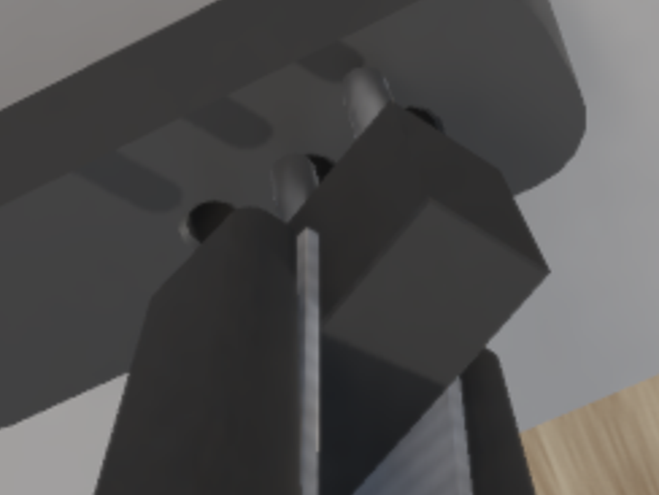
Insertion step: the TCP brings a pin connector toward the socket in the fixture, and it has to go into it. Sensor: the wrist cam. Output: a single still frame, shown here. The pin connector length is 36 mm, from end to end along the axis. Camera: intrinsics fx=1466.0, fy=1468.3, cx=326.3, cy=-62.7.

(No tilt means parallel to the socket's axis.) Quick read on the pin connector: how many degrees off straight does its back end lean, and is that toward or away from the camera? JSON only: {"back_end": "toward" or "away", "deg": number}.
{"back_end": "toward", "deg": 5}

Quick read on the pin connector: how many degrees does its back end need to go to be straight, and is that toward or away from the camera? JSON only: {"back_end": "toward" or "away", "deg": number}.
{"back_end": "away", "deg": 5}

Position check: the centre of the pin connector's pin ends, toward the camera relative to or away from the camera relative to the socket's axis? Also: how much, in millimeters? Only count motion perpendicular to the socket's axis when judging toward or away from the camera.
toward, 4 mm

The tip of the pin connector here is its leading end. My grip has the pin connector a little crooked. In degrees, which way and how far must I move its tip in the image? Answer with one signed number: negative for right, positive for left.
-7°

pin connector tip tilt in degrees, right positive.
-7

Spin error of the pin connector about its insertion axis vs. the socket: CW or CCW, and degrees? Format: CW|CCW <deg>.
CCW 23

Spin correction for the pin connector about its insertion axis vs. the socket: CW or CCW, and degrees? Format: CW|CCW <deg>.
CW 23

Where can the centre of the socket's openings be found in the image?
[310, 182]

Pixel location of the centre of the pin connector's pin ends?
[292, 173]

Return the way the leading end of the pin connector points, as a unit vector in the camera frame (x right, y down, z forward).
[-0.15, -0.37, 0.92]

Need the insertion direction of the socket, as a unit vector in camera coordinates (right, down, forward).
[-0.03, -0.45, 0.89]

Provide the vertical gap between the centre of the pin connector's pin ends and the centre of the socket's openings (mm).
4 mm

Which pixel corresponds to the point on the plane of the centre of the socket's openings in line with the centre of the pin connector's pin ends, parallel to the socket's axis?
[292, 153]
